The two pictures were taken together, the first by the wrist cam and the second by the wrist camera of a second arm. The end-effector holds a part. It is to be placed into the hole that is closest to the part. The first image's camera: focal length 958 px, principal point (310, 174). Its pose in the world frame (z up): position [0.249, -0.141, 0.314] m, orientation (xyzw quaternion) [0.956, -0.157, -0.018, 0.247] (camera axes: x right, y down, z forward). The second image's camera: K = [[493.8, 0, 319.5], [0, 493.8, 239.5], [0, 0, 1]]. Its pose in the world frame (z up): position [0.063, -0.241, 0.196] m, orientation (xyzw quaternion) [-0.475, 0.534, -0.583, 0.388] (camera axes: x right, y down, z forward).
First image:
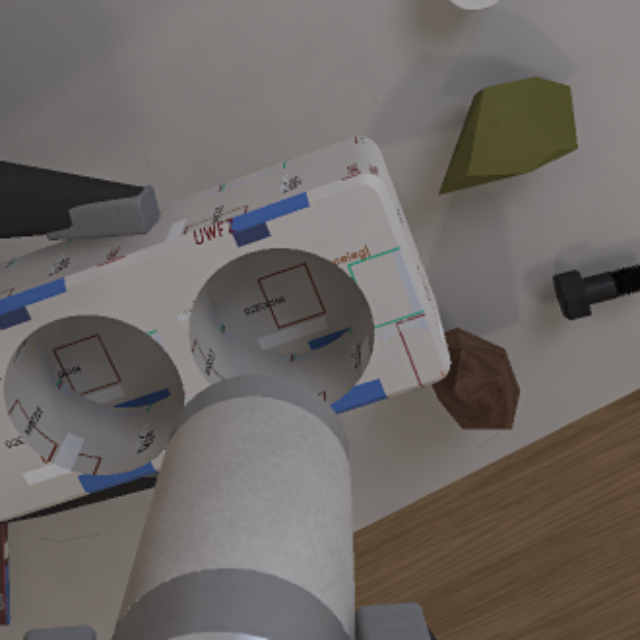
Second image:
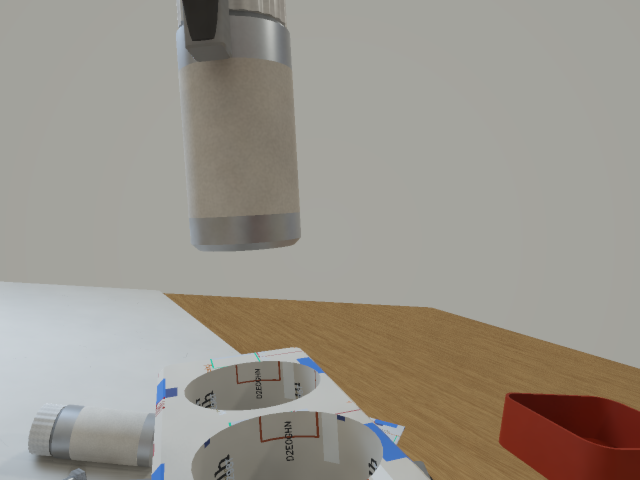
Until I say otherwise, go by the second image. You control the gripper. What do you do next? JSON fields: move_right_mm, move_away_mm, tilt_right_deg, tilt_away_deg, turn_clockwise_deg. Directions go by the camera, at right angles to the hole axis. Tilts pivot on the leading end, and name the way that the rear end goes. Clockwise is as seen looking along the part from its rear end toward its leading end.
{"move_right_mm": -0.8, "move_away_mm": 2.1, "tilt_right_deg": 0, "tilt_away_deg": 0, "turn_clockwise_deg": 0}
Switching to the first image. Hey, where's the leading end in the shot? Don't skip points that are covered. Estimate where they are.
(259, 448)
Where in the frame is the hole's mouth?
(281, 334)
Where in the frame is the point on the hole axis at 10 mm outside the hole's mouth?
(279, 356)
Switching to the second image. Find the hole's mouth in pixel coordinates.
(253, 382)
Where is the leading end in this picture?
(247, 246)
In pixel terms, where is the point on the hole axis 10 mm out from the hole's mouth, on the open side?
(251, 349)
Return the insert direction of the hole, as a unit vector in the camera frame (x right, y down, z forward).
[0.06, 1.00, 0.07]
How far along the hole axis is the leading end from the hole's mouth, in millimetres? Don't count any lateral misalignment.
41.1 mm
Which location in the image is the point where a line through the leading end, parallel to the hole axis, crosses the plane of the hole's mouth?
(256, 384)
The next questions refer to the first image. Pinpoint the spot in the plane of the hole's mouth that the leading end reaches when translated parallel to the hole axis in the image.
(273, 339)
